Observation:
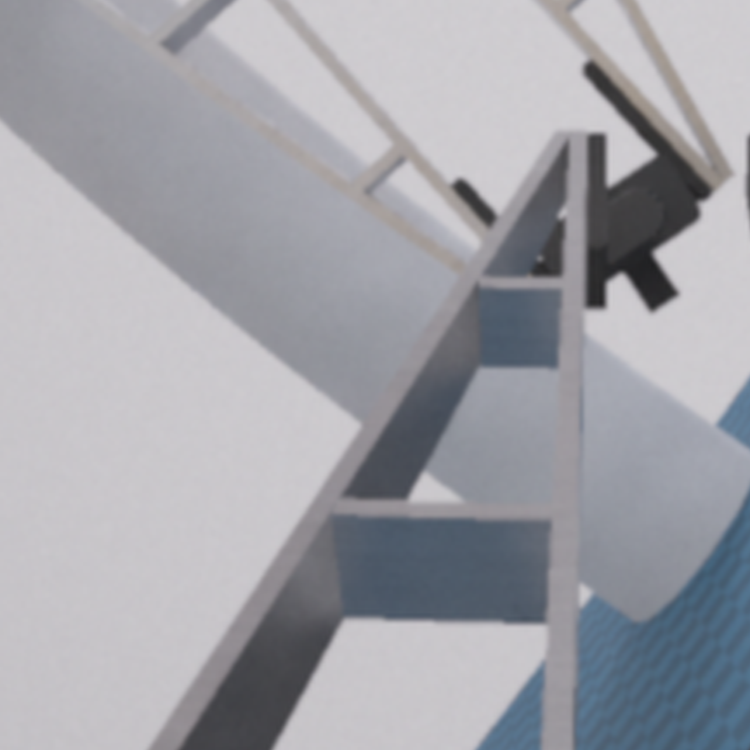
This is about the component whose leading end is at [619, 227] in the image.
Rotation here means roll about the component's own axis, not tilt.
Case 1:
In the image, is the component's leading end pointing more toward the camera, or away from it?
Toward
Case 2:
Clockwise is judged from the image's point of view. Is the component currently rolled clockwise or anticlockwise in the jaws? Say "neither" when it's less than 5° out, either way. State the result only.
Clockwise
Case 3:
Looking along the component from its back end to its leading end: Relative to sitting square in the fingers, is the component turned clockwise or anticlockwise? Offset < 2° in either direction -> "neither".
Anticlockwise
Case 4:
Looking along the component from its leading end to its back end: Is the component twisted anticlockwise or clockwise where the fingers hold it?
Clockwise
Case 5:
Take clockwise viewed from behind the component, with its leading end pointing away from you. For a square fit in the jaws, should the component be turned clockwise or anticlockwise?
Clockwise
